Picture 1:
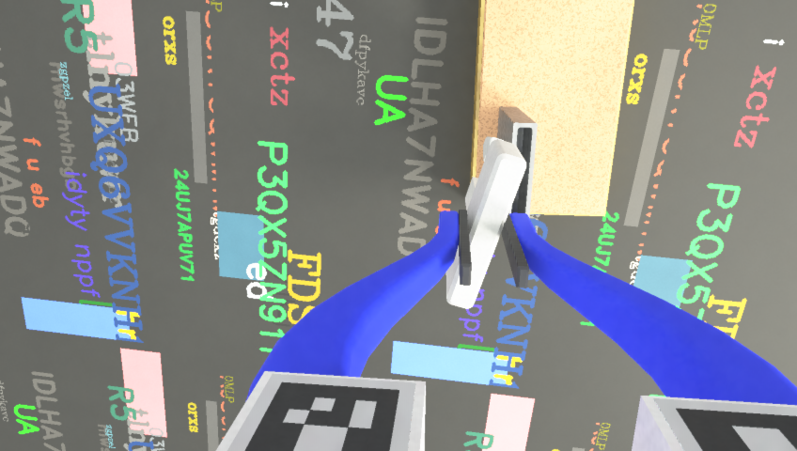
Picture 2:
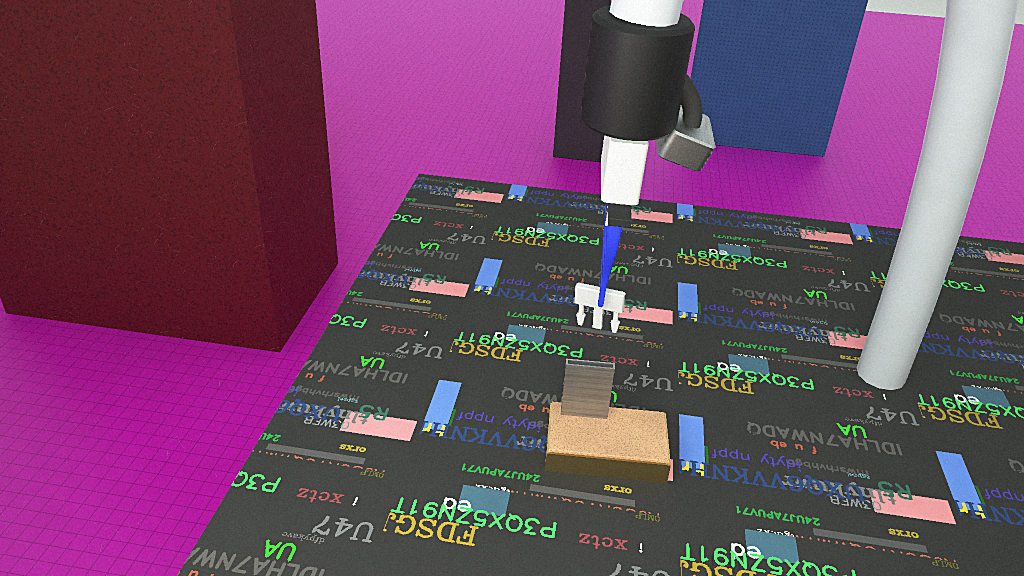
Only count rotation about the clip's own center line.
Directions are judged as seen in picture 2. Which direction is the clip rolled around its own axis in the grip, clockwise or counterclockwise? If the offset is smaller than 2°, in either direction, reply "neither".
Clockwise

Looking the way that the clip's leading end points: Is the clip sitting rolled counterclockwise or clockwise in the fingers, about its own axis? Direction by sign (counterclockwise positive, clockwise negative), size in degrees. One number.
-16
